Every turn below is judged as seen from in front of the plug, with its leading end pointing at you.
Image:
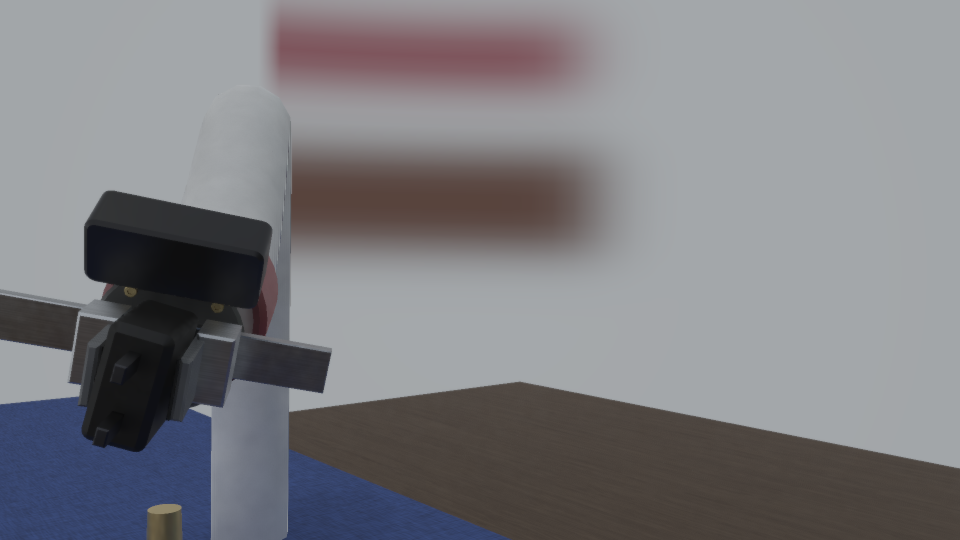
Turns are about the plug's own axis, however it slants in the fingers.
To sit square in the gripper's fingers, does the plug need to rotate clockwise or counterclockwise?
counterclockwise
